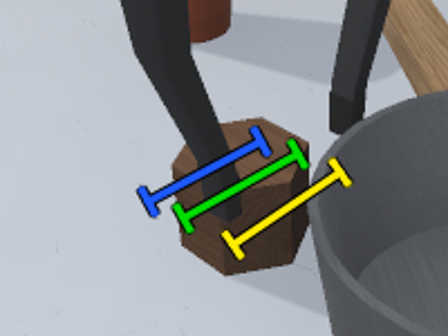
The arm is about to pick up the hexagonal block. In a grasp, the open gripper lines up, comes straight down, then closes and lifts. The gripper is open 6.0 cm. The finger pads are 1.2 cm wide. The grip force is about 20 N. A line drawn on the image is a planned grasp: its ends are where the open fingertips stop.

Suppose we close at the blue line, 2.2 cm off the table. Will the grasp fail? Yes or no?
Yes
